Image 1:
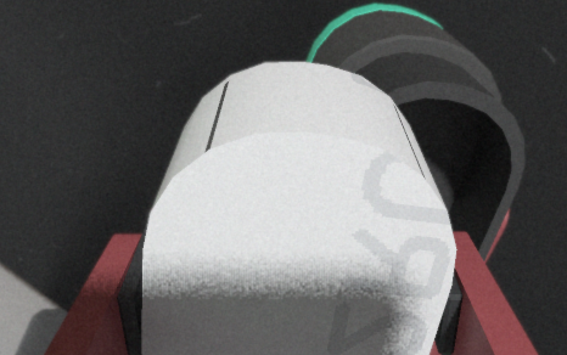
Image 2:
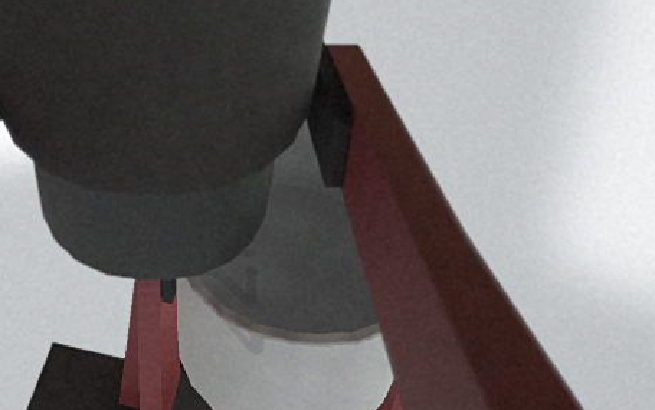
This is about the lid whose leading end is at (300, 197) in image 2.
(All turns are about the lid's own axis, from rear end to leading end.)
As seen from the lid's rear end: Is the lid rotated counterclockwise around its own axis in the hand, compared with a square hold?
No
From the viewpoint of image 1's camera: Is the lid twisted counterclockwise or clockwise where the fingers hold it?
Clockwise
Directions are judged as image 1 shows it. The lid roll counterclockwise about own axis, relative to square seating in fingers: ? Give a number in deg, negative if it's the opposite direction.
-8
